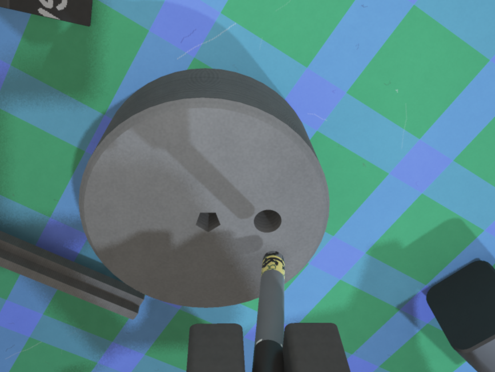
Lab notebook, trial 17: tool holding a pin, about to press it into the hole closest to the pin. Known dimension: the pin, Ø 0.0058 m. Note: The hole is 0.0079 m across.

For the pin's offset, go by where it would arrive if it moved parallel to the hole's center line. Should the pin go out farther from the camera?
No
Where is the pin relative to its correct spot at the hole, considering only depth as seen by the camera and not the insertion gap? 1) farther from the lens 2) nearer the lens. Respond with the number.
1
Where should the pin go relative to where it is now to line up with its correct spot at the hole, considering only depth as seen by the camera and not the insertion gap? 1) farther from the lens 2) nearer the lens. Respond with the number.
2
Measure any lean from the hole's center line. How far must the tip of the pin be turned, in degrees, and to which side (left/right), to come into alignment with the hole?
6 degrees, left
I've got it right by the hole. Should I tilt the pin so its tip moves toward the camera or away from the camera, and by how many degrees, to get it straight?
Tip toward the camera, 11°
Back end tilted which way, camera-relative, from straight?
Toward the camera.
